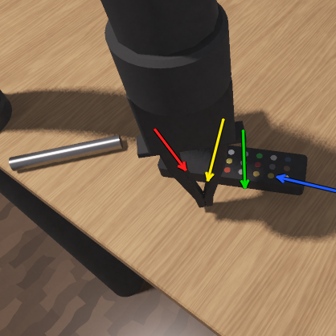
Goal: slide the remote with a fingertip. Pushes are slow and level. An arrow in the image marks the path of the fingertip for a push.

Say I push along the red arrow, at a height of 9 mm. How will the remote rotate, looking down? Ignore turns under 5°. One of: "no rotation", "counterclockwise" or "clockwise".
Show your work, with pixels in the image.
The push goes from [155, 129] to [185, 169].
In the image, it goes mostly down.
The center of mass is at [233, 165].
The push's line passes left of the center of mass.
Pushing down, left of the center of mass, turns it counterclockwise.
Answer: counterclockwise
